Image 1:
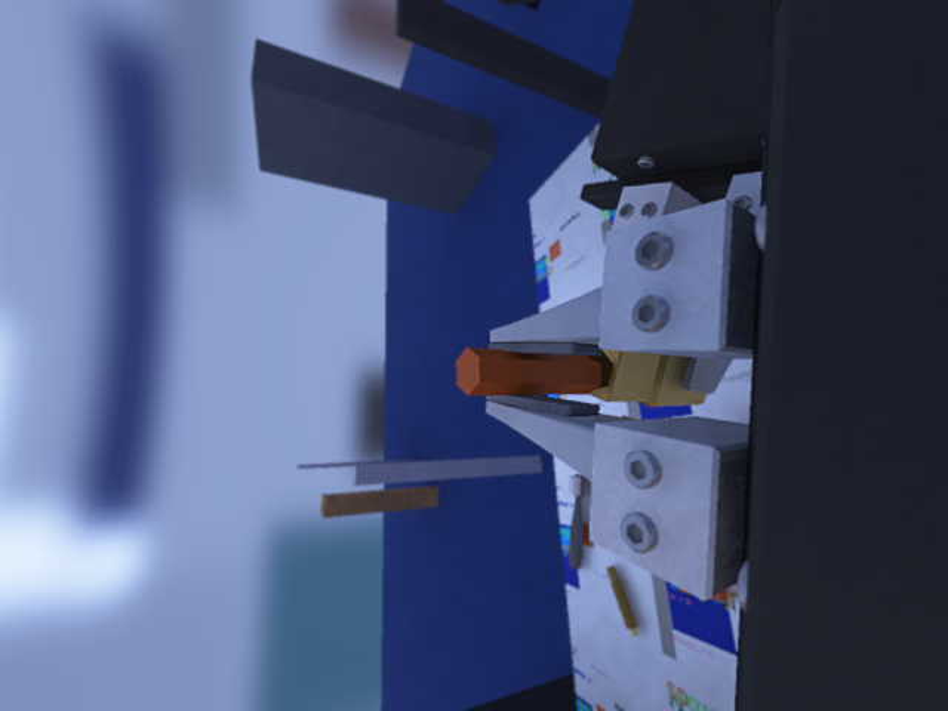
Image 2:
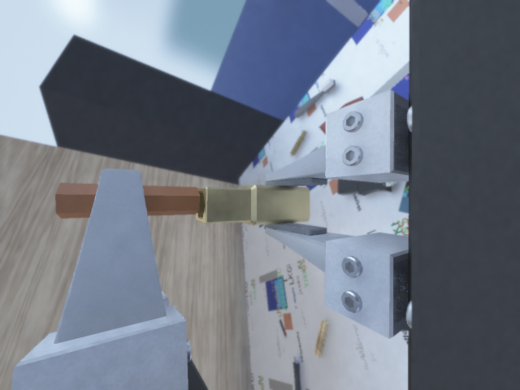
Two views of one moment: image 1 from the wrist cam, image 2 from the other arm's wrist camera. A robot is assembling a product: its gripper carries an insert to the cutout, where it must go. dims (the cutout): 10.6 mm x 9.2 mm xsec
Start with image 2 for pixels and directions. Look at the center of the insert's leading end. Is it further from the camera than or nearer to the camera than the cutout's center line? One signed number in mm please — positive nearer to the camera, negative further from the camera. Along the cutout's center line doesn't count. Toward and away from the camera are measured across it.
-2
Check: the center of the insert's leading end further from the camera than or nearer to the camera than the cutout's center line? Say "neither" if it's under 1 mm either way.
further
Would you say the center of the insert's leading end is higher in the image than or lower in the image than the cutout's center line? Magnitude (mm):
higher, 1 mm
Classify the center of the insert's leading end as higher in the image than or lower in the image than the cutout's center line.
higher
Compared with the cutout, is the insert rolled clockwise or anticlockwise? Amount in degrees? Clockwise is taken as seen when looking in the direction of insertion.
anticlockwise, 20.6°
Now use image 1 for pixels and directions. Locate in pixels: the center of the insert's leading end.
(587, 375)
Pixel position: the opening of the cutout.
(595, 369)
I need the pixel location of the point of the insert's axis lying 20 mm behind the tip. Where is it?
(531, 373)
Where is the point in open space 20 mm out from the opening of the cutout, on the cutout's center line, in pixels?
(540, 367)
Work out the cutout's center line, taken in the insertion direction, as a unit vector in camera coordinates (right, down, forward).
[0.83, 0.05, 0.55]
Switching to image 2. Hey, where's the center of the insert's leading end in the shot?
(196, 200)
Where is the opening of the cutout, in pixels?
(200, 204)
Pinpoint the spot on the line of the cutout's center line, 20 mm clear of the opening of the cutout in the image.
(138, 205)
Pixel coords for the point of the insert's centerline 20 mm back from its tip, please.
(134, 200)
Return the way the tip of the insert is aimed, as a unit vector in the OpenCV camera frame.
[0.86, 0.01, 0.50]
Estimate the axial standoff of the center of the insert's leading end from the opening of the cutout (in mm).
1 mm
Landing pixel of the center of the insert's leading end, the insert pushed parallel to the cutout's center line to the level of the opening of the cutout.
(199, 200)
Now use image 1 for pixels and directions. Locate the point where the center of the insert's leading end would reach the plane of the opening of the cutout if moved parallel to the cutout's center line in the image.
(589, 375)
